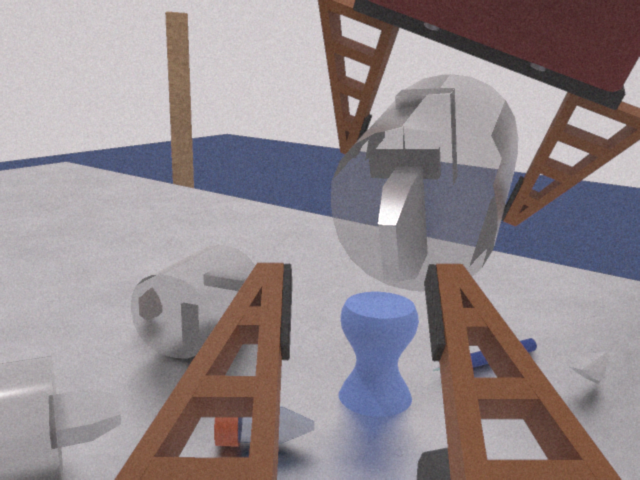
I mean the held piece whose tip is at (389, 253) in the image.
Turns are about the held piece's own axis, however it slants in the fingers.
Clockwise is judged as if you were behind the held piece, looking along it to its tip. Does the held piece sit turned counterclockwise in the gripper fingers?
no
